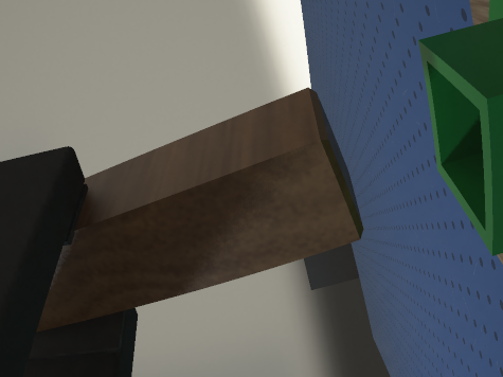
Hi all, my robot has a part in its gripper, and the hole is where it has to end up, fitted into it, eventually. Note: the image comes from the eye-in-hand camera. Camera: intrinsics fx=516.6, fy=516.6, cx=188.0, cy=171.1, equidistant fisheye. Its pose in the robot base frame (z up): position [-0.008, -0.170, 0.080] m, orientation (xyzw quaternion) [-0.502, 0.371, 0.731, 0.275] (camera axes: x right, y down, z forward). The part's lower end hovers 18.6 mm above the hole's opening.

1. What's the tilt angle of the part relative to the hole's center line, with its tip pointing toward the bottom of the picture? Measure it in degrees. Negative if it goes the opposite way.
-4
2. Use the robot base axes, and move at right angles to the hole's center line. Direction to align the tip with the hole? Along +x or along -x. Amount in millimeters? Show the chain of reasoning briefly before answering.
Move toward the bottom of the picture ≈ 2.7 mm, along [-0.80, -0.60, 0.00]
Move to the far side ≈ -4.4 mm, along [-0.60, 0.80, 0.00]
x: 2.7 × -0.8 + -4.4 × -0.6 = 0.5 mm
So: +x, 0.5 mm
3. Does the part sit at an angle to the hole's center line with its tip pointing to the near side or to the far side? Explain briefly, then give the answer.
Tip at [340, 158]
50 mm back along its center line: [87, 247]
If it were straight, that would be at [65, 232]
The difference has a component of 14.6 px to the far side
At about 2.37 px/mm, that's 14.6 / 2.37 = 6.2 mm
Its tail end leans asin(6.2 / 50) = 7° that way, so its tip points to the near side
So: near side
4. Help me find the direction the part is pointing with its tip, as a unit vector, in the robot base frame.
[0.13, -0.05, -0.99]
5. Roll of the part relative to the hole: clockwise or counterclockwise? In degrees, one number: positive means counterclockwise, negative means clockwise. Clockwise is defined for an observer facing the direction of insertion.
0
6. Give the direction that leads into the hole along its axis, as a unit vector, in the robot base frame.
[0.00, 0.00, -1.00]
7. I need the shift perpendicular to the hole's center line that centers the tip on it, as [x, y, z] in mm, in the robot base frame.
[0.5, -5.1, 0.0]
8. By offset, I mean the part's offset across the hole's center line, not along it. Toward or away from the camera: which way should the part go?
Toward the camera
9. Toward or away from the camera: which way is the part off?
Away from the camera
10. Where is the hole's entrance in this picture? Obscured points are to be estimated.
[457, 142]
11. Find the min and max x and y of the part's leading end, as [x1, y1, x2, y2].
[316, 92, 363, 229]
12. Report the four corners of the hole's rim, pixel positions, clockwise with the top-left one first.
[426, 60], [479, 110], [485, 231], [441, 164]
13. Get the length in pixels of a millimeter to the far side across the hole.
1.8
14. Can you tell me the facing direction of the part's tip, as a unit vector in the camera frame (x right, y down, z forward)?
[0.88, -0.34, -0.33]
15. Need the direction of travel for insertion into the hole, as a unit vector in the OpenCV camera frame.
[0.94, -0.27, -0.22]
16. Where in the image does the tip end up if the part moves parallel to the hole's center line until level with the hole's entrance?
[445, 127]
